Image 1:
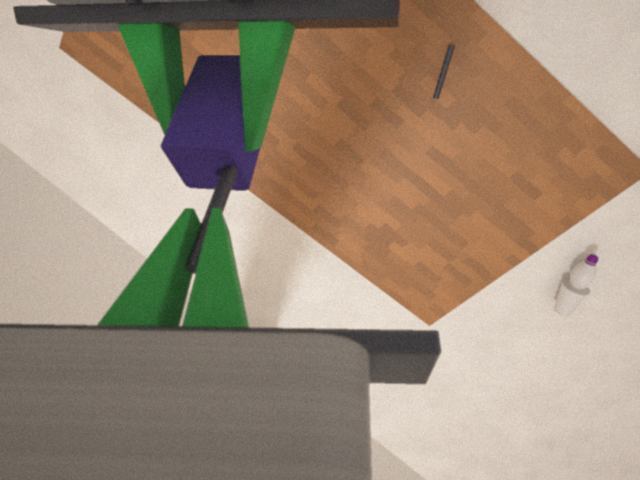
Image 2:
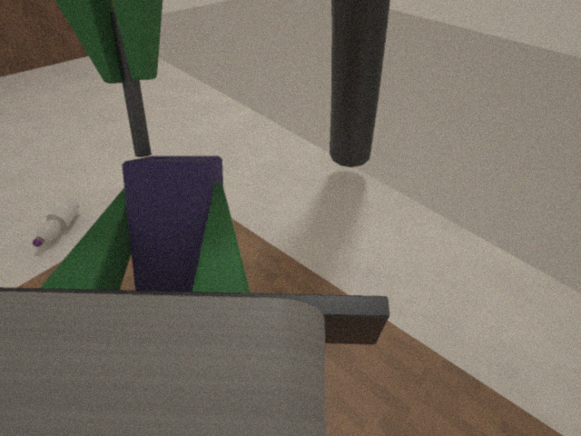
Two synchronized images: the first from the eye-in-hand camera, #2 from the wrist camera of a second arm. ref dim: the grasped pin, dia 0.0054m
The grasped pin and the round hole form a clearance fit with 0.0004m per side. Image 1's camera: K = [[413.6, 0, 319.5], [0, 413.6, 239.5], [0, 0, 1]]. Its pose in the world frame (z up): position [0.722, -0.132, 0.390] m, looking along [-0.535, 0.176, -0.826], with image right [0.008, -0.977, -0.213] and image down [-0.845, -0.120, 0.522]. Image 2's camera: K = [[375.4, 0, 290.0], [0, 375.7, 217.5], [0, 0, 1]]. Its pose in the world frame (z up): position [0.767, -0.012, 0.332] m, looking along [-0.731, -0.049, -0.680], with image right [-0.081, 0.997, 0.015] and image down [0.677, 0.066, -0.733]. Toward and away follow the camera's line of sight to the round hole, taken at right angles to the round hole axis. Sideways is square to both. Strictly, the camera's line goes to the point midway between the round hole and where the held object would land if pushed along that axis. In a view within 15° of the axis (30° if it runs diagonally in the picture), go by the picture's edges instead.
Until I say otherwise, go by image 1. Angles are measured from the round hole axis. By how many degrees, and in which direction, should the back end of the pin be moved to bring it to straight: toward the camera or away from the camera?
7°, away from the camera

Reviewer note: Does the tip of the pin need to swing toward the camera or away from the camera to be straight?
The tip needs to swing 7° toward the camera.

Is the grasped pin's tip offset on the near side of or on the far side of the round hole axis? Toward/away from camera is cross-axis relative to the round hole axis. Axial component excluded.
near side

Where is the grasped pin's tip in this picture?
(230, 170)

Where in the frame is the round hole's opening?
(223, 174)

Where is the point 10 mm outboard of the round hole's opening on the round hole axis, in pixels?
(216, 195)

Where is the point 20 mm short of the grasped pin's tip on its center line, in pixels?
(214, 211)

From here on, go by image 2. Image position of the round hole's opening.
(160, 157)

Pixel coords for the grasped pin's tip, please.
(143, 155)

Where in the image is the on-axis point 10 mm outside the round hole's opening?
(158, 128)

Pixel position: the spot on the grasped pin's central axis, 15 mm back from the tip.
(135, 110)

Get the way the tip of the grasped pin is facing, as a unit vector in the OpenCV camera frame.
[0.02, 0.93, 0.37]

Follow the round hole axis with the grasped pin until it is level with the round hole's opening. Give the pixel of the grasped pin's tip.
(143, 158)

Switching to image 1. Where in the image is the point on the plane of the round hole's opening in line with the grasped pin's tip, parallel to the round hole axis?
(231, 167)

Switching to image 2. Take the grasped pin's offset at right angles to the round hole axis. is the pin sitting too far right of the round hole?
no

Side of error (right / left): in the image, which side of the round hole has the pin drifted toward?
Left
